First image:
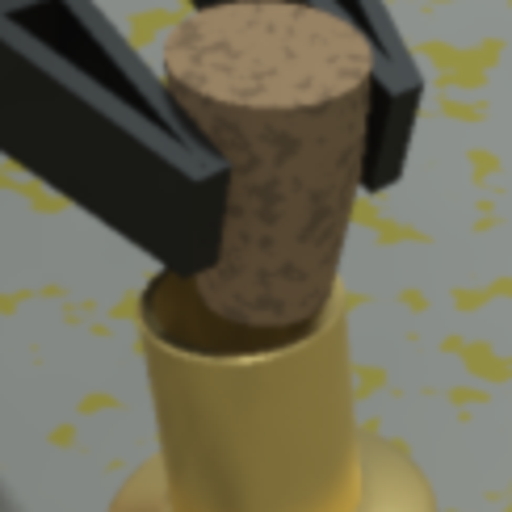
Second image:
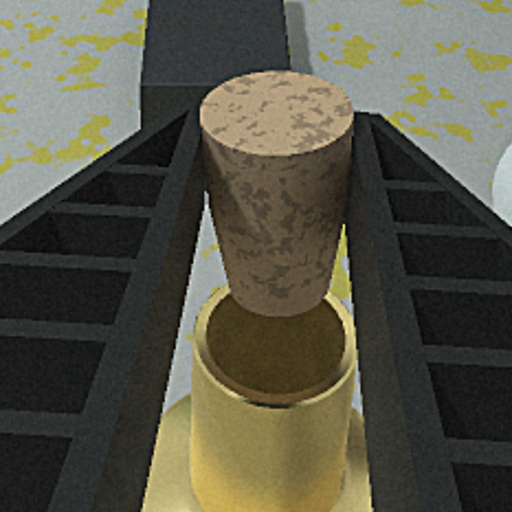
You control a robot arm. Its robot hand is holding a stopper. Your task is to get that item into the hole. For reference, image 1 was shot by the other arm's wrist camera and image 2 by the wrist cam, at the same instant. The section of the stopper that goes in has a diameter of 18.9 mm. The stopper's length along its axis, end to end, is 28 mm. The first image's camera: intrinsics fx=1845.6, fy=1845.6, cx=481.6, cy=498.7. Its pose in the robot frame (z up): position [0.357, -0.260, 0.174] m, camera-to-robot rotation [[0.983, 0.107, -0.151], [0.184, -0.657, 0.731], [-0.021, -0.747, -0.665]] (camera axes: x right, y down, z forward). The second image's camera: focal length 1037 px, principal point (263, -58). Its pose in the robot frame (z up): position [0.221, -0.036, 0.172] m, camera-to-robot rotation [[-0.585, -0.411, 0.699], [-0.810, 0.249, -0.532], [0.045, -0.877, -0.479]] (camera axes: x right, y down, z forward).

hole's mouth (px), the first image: (240, 297)
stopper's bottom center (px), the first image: (265, 284)
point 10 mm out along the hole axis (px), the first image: (230, 220)
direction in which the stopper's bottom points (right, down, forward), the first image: [-0.09, 0.73, 0.68]
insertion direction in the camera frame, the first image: [0.02, 0.75, 0.66]
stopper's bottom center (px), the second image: (279, 280)
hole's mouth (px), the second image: (275, 333)
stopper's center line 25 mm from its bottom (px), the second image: (276, 129)
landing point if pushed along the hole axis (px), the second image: (277, 302)
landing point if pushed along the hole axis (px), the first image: (269, 319)
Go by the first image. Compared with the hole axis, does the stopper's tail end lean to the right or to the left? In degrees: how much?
right, 6°
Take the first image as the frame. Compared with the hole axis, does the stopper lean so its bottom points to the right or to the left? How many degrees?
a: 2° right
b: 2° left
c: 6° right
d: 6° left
d
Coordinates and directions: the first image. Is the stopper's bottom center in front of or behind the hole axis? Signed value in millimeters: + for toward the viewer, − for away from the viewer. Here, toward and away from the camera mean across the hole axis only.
5
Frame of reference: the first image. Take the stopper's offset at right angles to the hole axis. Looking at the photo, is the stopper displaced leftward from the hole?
No
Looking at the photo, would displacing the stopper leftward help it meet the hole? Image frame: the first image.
Yes
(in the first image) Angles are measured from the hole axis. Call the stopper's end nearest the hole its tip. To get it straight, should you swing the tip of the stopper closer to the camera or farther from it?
closer
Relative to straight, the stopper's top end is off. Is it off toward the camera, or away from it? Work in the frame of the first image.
toward
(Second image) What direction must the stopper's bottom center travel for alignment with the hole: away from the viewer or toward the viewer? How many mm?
toward, 5 mm
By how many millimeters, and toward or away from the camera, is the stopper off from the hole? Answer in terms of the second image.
5 mm away from the camera.
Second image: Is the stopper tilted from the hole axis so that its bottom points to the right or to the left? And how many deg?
right, 4°
